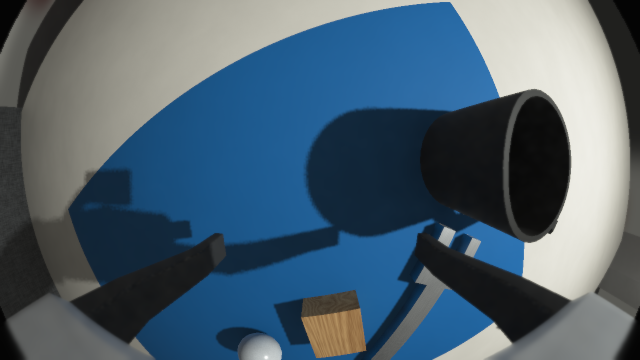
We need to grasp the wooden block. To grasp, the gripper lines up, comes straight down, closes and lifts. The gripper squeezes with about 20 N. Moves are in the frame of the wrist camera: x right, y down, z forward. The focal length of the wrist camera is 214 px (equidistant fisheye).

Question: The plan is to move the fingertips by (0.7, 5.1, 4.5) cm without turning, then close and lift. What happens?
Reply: It slips out as the fingers close.

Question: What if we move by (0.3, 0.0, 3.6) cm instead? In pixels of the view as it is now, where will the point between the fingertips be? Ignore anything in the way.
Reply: (324, 232)

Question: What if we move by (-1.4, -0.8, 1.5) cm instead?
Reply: (295, 226)

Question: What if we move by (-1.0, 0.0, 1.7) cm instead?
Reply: (303, 240)
